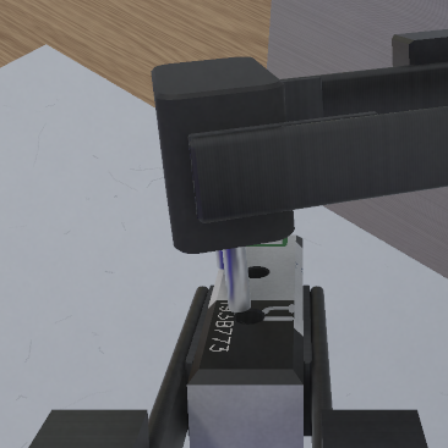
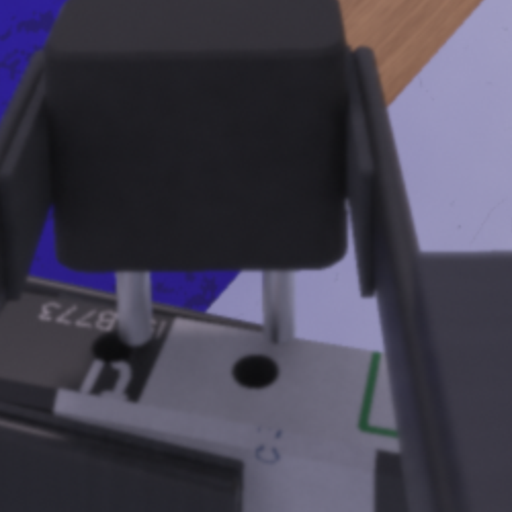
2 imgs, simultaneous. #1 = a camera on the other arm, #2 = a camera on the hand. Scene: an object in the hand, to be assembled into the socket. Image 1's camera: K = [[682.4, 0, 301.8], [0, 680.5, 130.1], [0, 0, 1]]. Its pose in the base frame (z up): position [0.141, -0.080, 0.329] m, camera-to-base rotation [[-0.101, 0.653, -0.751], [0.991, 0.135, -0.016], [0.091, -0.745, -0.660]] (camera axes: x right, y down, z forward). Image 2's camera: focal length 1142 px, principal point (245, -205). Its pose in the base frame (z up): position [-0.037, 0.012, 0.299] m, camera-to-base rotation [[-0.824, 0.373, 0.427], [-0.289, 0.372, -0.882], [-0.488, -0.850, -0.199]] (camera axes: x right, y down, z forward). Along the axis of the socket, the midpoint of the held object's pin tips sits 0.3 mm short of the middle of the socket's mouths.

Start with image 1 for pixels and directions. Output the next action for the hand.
Swing the object's tail end 4 deg right, pivoting on its leading end. Turn it 14 deg clockwise, as seen from its tail end. Move the object 3.9 mm right and 2.4 mm toward the camera. Then slide it straight in.
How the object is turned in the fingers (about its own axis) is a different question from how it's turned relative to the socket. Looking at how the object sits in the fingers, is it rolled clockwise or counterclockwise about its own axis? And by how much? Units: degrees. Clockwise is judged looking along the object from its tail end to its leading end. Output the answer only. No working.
0 deg
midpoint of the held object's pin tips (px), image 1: (233, 286)
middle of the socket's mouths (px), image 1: (252, 292)
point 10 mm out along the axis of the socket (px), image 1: (251, 246)
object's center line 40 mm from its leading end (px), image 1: (213, 96)
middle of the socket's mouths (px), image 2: (183, 358)
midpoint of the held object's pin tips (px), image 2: (207, 336)
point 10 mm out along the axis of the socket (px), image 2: (181, 292)
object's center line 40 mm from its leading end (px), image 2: (198, 51)
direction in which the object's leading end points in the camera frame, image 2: [0.02, 0.98, 0.19]
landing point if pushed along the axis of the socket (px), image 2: (207, 338)
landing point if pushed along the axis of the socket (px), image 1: (233, 288)
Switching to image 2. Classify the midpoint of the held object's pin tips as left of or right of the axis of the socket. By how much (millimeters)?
right, 3.2 mm
